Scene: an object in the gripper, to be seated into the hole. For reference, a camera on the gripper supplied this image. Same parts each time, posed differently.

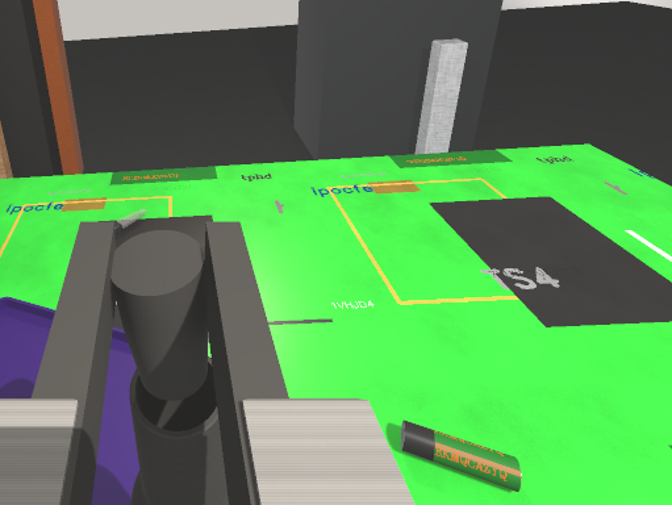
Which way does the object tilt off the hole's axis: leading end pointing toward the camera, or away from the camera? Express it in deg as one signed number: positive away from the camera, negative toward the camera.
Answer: -1

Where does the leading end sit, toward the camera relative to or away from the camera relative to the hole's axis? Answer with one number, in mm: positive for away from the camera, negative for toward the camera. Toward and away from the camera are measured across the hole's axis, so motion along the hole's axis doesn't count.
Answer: 3.0

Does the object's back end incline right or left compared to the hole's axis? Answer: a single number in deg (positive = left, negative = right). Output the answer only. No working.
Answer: 3
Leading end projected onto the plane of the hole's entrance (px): [174, 376]

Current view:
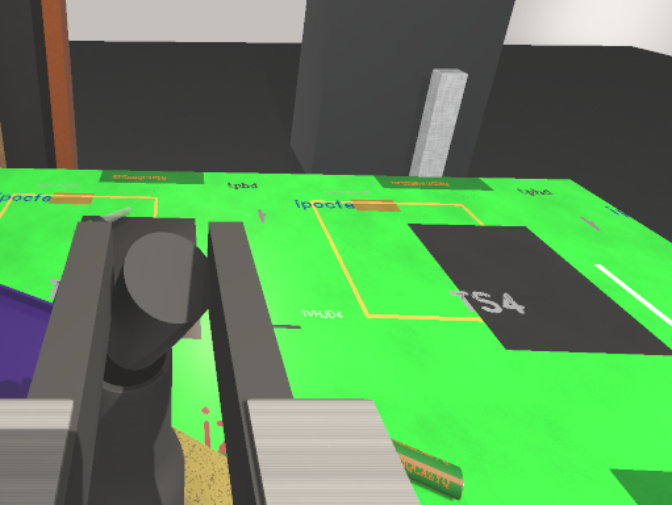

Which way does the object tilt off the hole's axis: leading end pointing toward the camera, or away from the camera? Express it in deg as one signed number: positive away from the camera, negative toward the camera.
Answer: 21

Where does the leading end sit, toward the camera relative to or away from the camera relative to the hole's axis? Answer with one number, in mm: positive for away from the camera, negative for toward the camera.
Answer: 1.3

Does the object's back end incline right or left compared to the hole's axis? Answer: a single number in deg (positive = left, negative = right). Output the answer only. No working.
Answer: -15
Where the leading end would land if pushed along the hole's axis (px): [133, 346]

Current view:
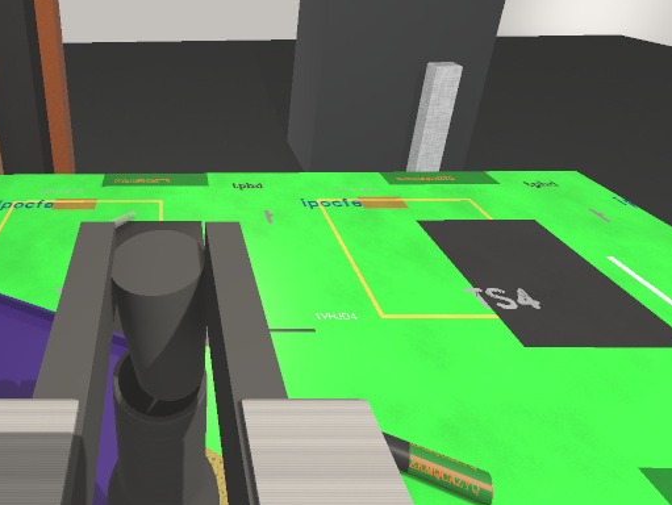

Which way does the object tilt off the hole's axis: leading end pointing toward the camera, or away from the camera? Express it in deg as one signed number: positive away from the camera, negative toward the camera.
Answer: 0

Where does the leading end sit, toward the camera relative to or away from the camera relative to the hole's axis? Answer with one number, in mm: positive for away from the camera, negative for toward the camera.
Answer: 0.1

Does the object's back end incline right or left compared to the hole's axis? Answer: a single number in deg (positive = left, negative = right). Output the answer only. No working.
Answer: 4
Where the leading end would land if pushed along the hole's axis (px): [170, 375]

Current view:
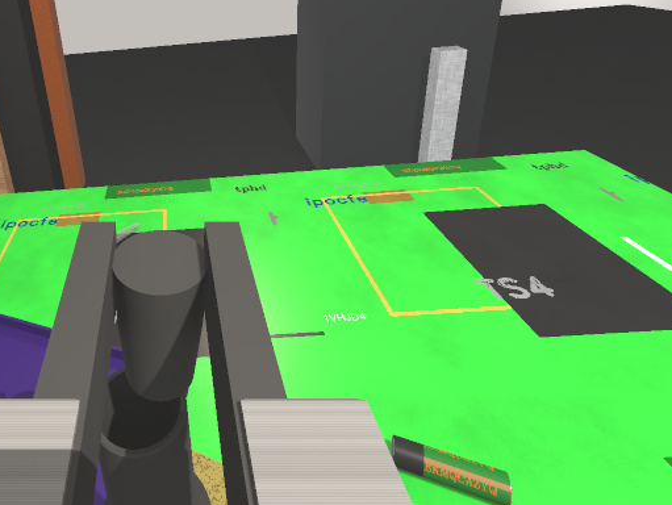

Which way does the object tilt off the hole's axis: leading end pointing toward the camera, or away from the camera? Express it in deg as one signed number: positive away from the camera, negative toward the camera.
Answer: 1

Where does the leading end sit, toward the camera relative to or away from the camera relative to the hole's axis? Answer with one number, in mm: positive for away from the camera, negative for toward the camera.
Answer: 2.8

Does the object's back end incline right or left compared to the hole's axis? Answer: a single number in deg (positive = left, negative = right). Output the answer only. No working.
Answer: -5
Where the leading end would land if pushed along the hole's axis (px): [162, 389]

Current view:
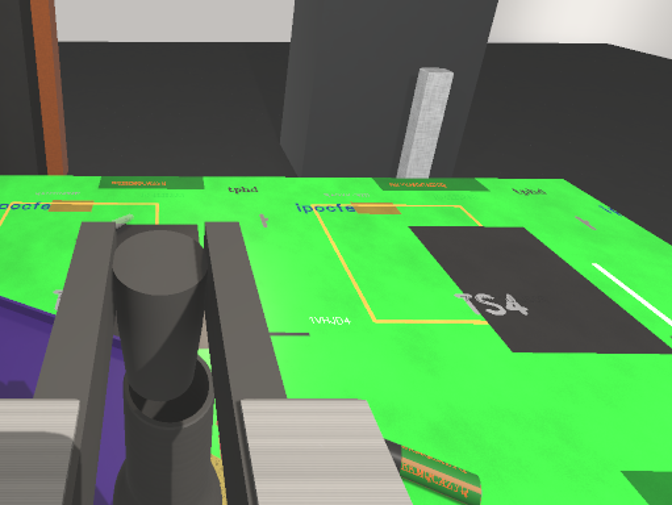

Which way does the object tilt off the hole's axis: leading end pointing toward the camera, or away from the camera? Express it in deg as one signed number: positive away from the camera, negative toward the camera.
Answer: 0

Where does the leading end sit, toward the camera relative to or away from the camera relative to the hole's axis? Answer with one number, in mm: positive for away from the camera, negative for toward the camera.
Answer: -2.2

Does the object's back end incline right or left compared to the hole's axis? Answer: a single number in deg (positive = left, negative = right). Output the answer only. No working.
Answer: 0
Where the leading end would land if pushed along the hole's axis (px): [160, 389]

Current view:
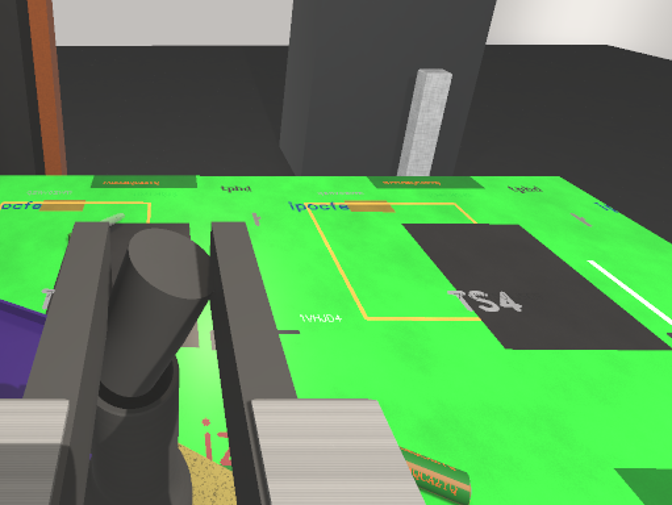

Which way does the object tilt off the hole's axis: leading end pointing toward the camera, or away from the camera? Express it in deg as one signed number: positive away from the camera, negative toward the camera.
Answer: 3

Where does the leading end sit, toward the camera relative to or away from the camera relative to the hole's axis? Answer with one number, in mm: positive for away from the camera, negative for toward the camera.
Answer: -0.9

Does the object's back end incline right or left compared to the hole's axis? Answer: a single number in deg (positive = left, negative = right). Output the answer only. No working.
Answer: -21
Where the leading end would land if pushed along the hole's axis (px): [125, 372]

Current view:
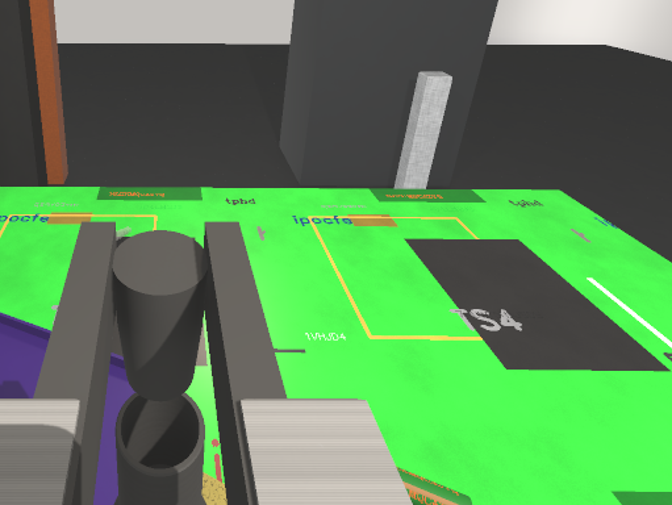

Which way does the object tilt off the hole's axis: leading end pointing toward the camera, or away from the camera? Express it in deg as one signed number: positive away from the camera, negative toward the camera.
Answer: 0

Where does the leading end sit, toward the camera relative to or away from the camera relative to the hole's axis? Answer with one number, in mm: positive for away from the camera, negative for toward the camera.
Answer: 0.0

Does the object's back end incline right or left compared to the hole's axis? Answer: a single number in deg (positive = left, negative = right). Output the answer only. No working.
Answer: 0
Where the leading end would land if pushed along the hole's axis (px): [160, 425]

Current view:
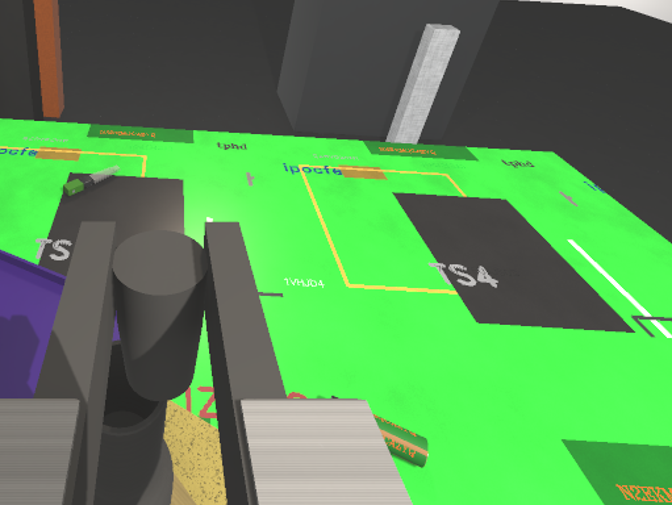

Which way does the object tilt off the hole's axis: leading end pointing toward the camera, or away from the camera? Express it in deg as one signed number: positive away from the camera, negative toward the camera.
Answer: -8

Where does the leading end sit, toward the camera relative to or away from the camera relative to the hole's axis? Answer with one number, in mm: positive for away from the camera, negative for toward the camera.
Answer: 0.5

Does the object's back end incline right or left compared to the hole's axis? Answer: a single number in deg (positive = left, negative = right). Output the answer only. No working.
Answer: 3
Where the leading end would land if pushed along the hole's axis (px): [159, 382]
